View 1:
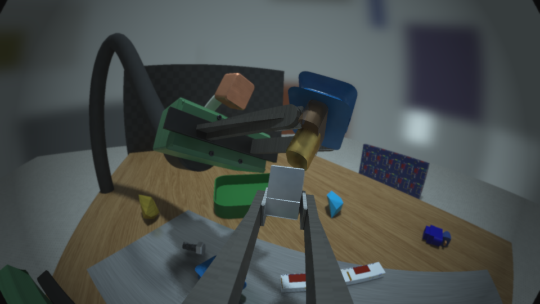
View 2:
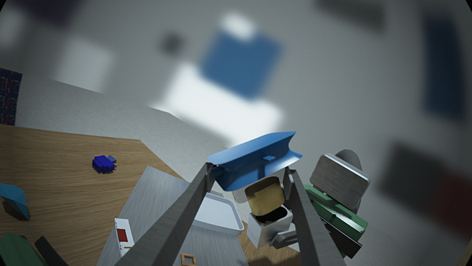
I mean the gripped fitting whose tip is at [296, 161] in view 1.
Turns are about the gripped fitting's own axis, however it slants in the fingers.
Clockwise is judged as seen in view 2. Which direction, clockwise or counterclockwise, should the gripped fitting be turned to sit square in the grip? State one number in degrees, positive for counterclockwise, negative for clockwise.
-26
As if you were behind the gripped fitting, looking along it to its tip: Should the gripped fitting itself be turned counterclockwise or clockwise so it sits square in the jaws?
clockwise
